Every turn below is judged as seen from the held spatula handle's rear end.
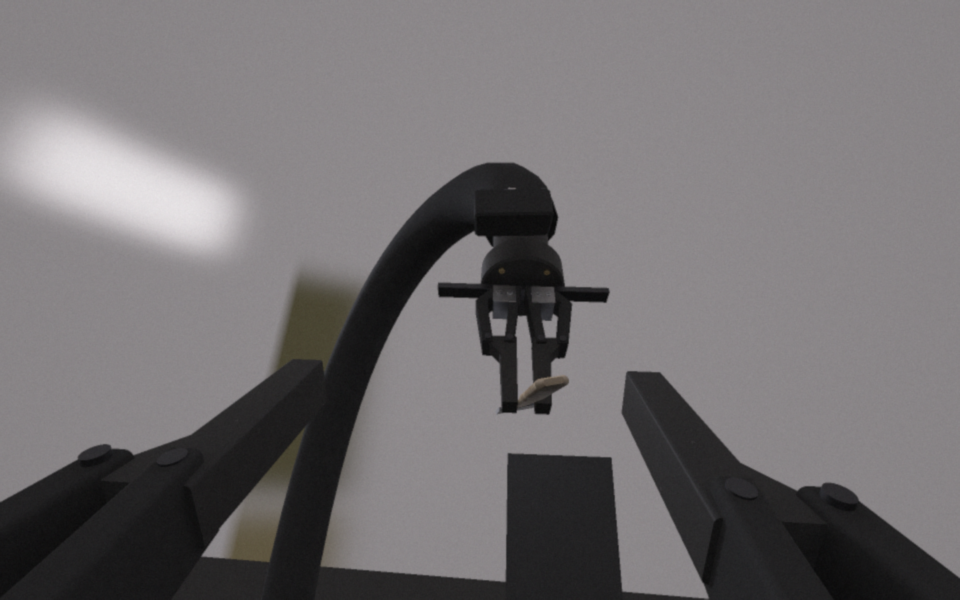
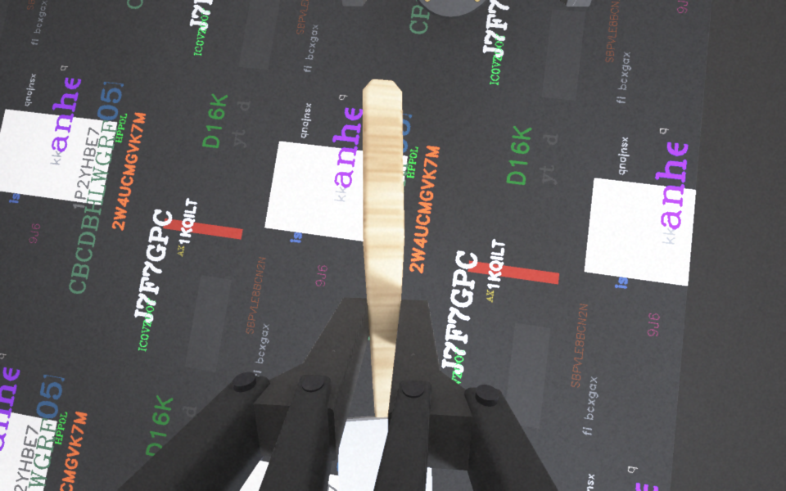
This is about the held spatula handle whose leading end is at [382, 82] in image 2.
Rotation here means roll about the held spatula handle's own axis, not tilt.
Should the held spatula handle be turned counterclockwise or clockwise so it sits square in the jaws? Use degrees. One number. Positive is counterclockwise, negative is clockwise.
12
